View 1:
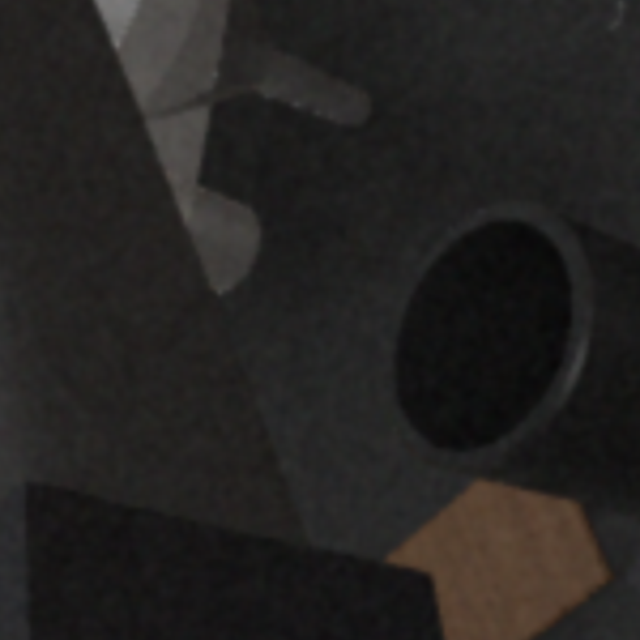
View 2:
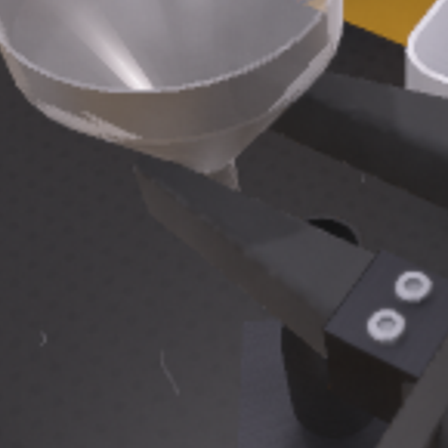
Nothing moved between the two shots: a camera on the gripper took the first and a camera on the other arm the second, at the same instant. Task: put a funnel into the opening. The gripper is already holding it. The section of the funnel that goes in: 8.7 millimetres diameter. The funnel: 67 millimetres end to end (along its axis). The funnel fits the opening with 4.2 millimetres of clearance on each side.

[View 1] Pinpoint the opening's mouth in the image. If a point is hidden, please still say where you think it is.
(479, 334)
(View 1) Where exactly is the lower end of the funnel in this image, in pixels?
(230, 248)
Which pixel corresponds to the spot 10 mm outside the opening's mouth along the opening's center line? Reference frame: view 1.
(382, 301)
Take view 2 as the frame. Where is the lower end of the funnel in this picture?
(229, 235)
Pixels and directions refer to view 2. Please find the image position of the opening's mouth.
(320, 248)
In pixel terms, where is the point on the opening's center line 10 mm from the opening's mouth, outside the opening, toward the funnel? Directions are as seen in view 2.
(317, 220)
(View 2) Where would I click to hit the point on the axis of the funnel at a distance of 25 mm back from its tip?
(210, 155)
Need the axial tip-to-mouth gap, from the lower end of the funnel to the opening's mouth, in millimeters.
10.5
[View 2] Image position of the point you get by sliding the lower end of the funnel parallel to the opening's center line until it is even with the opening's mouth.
(236, 264)
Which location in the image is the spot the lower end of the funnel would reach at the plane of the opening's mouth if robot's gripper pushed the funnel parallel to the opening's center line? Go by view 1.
(328, 283)
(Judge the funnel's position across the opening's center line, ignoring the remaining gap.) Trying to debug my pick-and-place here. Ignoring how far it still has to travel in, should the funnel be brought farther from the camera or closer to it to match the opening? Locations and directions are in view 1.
Closer
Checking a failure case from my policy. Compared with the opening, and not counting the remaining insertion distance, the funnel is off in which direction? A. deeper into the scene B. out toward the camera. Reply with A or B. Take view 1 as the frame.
A
